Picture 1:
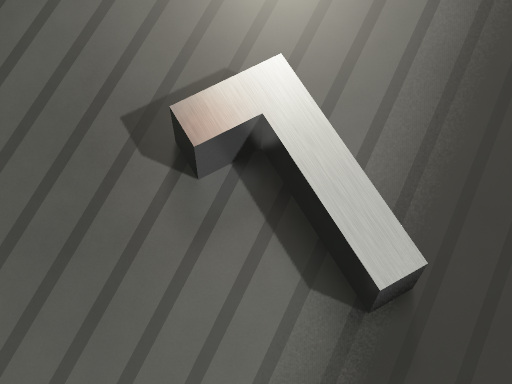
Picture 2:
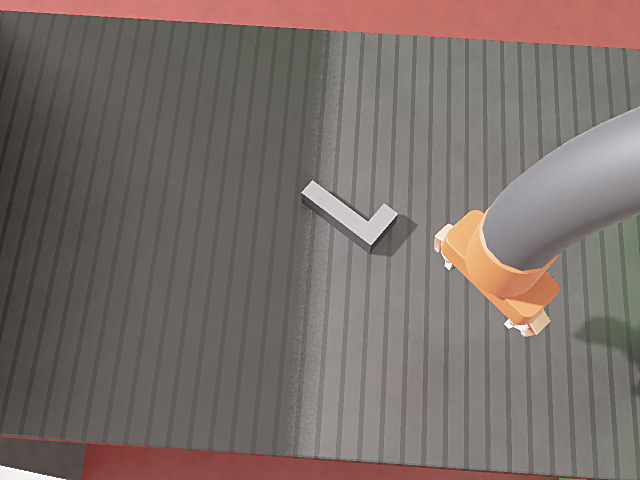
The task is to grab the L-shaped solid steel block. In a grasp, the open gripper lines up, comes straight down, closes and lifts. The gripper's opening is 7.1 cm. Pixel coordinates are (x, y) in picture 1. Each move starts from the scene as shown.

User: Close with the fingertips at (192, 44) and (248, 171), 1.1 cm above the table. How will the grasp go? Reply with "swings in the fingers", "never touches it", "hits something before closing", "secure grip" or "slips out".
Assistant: secure grip

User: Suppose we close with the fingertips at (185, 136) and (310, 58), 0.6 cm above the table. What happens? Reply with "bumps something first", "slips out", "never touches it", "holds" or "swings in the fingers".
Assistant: bumps something first

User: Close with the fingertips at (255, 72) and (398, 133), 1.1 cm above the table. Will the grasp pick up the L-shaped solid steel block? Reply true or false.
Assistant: false

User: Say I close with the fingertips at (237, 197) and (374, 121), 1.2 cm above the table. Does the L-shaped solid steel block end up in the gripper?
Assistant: Yes

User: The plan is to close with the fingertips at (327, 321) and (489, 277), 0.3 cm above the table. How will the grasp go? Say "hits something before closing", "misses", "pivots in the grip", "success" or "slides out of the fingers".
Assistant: slides out of the fingers

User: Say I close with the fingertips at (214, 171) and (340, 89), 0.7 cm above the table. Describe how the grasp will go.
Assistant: A finger hits the L-shaped solid steel block on the way in.
